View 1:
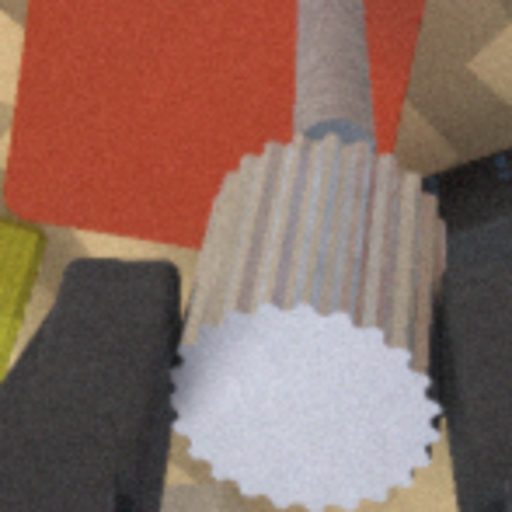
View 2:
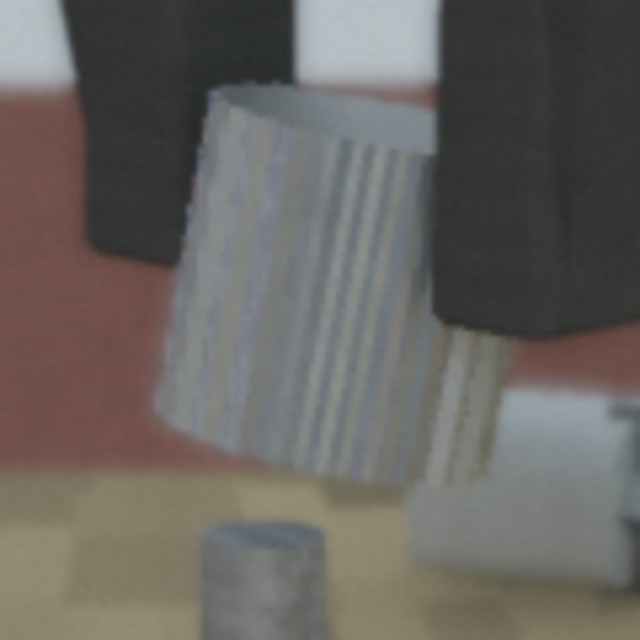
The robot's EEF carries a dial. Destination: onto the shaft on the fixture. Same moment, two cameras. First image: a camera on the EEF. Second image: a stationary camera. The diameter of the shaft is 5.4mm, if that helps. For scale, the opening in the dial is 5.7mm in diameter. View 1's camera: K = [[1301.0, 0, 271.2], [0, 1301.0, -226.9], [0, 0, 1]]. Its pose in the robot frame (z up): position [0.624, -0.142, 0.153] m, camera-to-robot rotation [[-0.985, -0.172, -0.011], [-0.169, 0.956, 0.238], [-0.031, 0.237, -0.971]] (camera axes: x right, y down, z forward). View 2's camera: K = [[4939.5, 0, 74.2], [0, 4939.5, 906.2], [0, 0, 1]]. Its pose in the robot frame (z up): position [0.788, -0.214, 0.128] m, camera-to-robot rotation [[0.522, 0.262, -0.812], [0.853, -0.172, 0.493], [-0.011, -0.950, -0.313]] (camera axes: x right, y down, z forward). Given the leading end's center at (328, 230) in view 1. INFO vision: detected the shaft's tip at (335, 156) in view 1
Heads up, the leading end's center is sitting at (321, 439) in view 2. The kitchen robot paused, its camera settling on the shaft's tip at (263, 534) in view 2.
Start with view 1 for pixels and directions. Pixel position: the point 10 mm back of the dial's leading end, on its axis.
(309, 353)

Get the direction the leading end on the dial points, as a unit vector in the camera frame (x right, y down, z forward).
[0.14, -0.37, 0.92]

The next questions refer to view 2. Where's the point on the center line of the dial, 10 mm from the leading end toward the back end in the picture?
(365, 213)

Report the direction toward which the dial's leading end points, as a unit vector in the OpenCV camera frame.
[-0.17, 0.94, 0.30]

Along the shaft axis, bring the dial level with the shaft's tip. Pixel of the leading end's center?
(321, 524)

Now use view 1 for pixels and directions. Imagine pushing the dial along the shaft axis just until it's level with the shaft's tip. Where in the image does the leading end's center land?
(327, 197)

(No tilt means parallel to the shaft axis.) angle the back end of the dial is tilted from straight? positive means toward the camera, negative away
-8°

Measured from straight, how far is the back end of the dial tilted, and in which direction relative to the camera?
8°, away from the camera

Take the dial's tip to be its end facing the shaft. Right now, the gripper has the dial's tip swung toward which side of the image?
Right

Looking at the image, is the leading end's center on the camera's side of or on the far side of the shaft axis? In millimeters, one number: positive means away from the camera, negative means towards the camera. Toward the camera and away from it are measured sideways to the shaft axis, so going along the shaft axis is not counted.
3.0

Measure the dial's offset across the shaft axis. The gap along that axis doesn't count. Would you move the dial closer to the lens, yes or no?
Yes

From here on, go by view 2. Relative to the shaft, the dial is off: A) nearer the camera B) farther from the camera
B

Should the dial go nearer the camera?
Yes
